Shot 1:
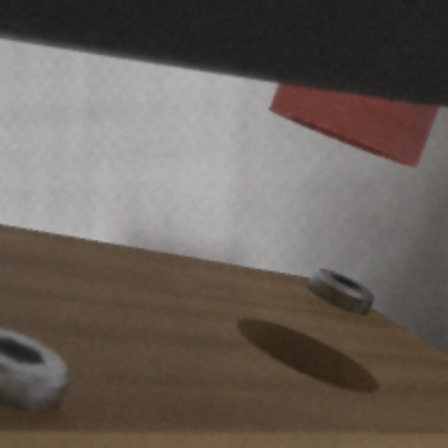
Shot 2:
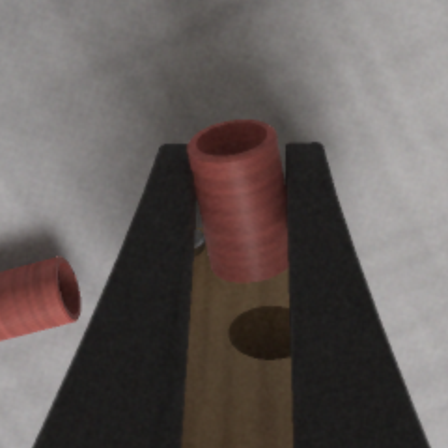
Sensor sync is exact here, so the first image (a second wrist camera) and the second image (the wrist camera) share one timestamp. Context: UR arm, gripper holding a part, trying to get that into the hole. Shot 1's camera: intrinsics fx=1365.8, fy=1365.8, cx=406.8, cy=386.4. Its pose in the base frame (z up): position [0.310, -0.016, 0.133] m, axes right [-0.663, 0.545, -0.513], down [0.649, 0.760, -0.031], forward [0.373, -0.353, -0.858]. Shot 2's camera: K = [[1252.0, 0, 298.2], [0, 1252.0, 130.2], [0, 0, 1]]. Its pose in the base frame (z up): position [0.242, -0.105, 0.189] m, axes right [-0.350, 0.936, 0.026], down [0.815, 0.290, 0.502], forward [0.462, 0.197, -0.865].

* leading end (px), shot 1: (343, 138)
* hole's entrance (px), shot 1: (308, 355)
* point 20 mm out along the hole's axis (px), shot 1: (413, 134)
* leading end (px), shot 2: (253, 258)
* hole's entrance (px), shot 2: (270, 332)
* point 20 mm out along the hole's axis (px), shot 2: (269, 222)
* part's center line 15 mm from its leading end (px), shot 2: (236, 165)
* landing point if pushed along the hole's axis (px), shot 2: (255, 354)
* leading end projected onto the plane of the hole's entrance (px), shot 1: (251, 338)

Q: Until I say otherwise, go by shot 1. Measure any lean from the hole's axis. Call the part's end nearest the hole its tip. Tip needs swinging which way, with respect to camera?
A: Away from the camera.

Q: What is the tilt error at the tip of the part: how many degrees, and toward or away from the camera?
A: 7.7° toward the camera

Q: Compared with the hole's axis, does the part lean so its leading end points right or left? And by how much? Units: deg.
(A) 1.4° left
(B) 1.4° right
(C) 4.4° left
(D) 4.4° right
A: D

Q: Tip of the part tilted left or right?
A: Right

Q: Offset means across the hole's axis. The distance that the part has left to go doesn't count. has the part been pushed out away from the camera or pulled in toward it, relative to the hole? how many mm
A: pulled in toward the camera, 3.0 mm
